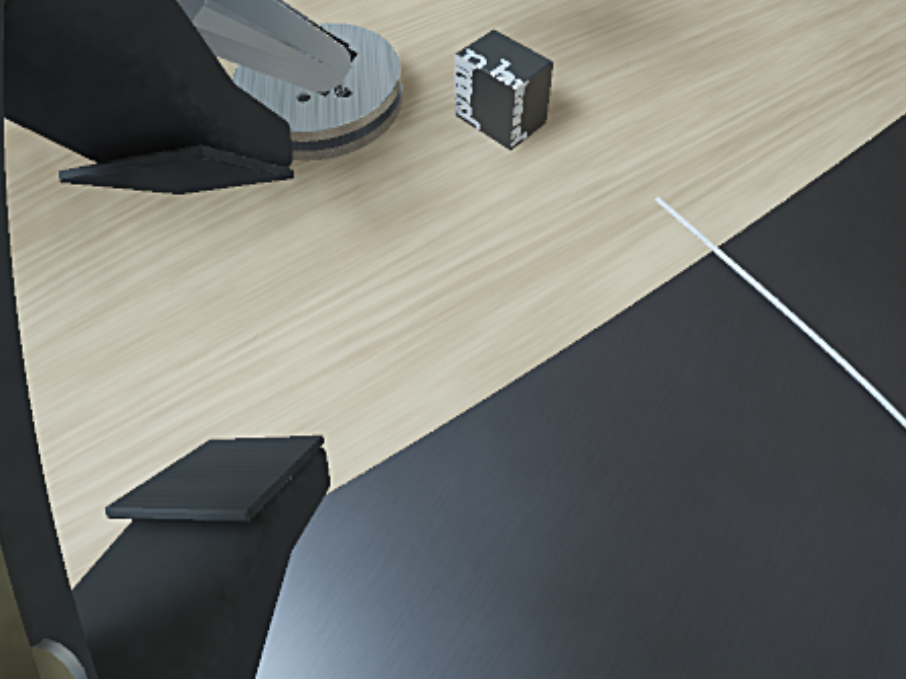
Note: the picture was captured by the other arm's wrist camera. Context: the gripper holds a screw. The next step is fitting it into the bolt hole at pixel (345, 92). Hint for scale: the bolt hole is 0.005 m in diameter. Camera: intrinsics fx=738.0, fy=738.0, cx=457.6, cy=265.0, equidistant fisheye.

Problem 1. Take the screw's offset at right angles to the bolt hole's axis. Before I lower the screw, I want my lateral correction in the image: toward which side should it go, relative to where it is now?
The right.
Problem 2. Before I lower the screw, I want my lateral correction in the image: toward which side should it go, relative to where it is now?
The right.
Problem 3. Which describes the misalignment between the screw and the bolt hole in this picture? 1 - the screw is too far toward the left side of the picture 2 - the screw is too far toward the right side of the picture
1
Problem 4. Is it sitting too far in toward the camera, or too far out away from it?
Too far in toward the camera
